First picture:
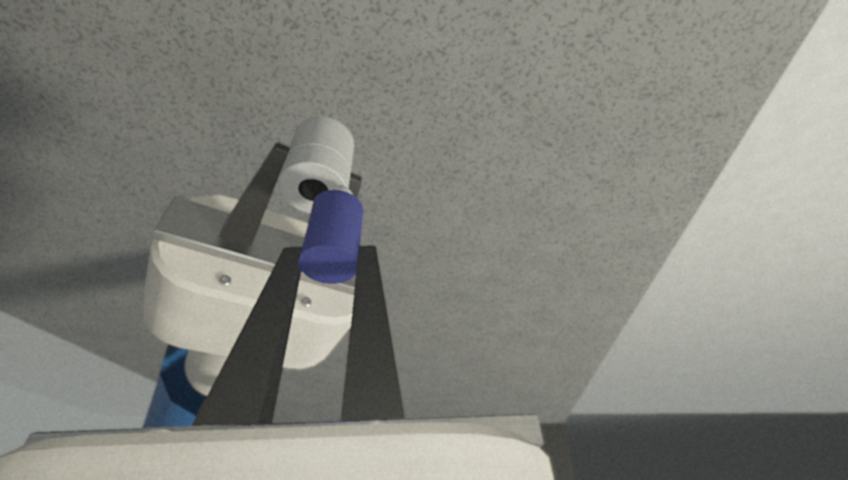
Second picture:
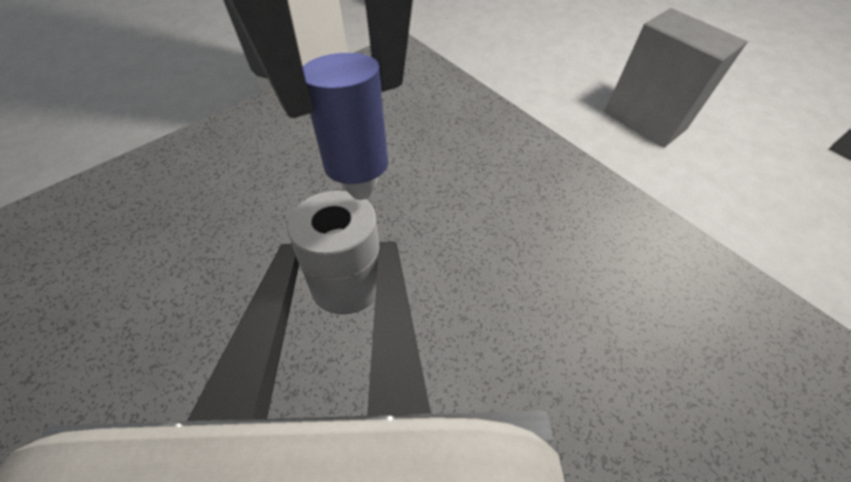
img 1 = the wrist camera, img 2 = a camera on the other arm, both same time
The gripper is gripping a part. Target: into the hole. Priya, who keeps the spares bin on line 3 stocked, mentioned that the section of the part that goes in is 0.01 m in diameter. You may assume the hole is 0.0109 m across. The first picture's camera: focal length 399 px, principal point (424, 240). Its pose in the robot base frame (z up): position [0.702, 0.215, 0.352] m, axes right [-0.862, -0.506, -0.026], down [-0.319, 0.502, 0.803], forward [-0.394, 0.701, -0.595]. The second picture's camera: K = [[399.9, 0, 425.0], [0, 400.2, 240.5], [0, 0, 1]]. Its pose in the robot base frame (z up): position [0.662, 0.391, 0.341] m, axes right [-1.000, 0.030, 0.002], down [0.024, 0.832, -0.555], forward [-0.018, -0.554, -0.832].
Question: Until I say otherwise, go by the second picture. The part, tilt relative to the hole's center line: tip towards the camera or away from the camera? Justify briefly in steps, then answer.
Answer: If it were straight, the part would be seen about 48° from end-on
It's seen about 51° from end-on
Its tail end leans 51 - 48 = 3° away from the camera, so its tip points towards the camera
Final answer: Towards
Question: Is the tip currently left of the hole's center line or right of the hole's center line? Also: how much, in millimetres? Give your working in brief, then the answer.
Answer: Tip at (361, 193), hole at (331, 219)
Gap along the axis ≈ 3.0 mm
Pushed straight in, it lands at (362, 201)
Its miss has a component of 34.6 px right
Scale that way ≈ 3.69 px/mm
Offset = 34.6 / 3.69 = 9.4 mm
Final answer: Right, 9.4 mm
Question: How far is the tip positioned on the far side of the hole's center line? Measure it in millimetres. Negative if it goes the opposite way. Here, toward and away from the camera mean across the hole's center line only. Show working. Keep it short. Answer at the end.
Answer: The second picture: tip at (361, 193), hole at (331, 219)
The first picture: tip at (341, 191), hole at (313, 190)
Let g be the gap along the axis, d the offset away from the second picture's camera, and s the offset to the right in the second picture
s ≈ 9.4 mm
In the second picture it looks 5.1 mm out along the axis: 0.71 g + 0.7 d - 0.04 s = 5.1
In the first picture it looks -2.0 mm out along the axis: 0.67 g - 0.74 d - 0.05 s = -2.0
Solving: g = 3.0 mm, d = 4.8 mm
Final answer: 4.8
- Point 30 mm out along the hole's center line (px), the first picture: (299, 254)
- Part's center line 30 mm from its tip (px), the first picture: (330, 254)
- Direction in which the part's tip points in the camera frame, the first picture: [-0.04, -0.71, 0.71]
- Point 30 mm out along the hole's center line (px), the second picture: (306, 121)
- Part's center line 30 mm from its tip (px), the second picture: (343, 89)
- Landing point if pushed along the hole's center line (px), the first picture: (342, 185)
